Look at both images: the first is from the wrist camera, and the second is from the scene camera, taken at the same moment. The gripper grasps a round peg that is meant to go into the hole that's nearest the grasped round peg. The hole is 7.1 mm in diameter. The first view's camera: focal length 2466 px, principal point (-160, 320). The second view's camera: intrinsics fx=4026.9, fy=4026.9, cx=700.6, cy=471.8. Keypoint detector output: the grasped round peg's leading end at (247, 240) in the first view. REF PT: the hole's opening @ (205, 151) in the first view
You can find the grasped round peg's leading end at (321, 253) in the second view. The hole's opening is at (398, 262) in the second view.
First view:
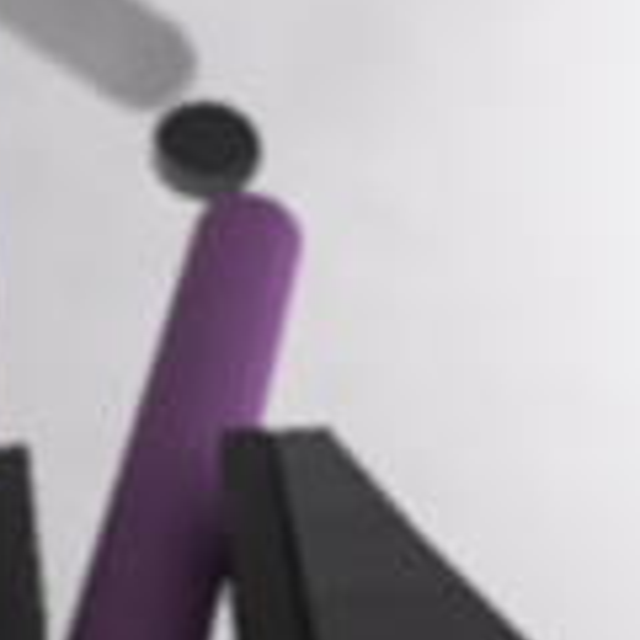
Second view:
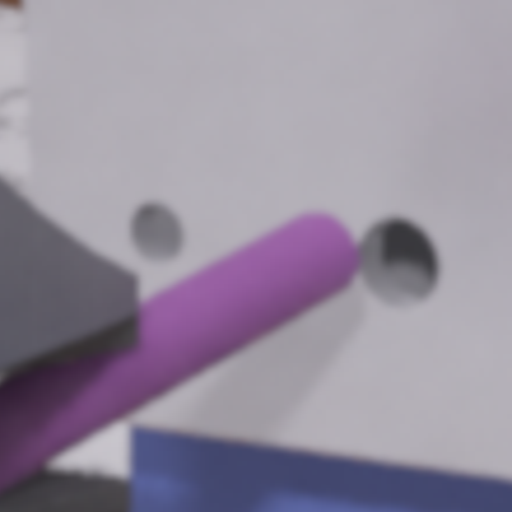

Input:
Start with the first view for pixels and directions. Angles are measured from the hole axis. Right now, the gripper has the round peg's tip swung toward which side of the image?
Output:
Right
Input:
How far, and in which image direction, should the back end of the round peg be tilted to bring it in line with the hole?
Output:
5° to the right
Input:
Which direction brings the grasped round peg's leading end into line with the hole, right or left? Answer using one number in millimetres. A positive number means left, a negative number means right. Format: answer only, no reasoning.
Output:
3
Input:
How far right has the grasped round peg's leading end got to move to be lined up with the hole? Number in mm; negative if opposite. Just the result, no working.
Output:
-3
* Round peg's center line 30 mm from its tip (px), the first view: (165, 541)
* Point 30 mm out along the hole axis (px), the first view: (170, 411)
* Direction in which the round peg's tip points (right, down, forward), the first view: [0.27, -0.51, 0.82]
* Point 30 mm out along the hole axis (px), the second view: (182, 351)
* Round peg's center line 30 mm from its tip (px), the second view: (93, 381)
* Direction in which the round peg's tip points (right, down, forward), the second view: [0.43, -0.33, 0.84]
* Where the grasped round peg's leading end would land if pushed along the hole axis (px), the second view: (398, 222)
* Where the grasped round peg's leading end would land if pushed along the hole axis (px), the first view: (255, 151)
